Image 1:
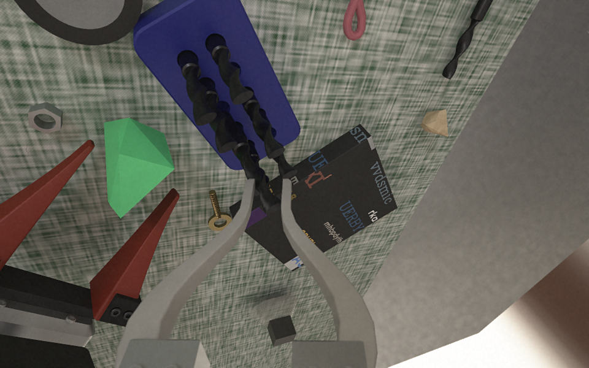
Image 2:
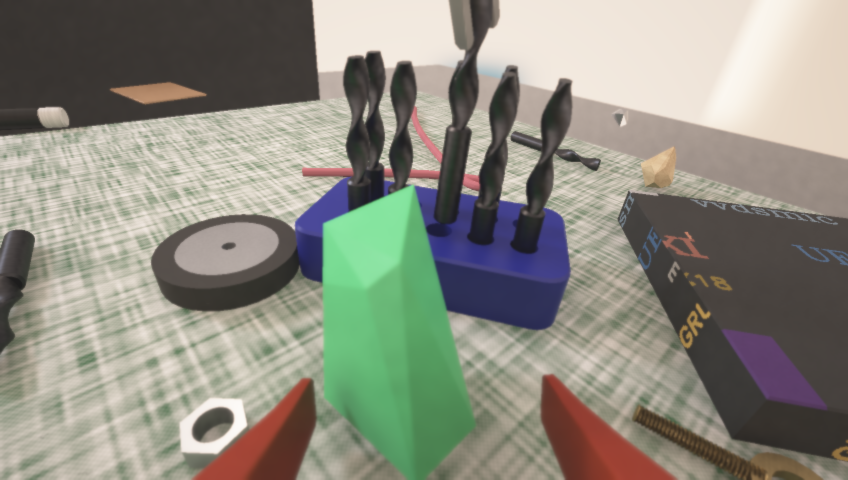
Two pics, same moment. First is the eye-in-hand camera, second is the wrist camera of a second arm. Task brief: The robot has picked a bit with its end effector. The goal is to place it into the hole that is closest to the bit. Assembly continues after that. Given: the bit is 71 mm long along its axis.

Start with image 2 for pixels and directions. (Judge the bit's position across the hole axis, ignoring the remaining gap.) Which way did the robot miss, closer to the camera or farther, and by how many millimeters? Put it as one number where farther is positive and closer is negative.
-1.2 mm
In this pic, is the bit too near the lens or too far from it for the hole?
Too near
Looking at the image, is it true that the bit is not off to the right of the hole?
No
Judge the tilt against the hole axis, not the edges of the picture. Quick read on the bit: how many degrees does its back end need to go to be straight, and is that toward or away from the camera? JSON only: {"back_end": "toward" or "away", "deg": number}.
{"back_end": "toward", "deg": 3.9}
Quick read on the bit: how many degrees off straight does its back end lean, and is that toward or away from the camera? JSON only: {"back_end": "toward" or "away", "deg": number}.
{"back_end": "away", "deg": 3.9}
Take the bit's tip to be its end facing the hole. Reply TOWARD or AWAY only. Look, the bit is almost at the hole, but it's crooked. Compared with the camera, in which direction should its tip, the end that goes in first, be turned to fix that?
AWAY
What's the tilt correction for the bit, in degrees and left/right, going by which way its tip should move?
2.4° right
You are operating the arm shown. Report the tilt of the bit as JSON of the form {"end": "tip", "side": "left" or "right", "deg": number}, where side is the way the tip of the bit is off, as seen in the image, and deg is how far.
{"end": "tip", "side": "left", "deg": 2.4}
